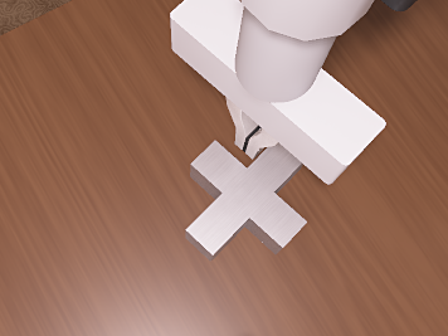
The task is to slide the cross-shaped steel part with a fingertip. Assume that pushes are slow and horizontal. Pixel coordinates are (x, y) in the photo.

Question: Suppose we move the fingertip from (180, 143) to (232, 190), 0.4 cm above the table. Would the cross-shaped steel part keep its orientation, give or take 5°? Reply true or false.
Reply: true
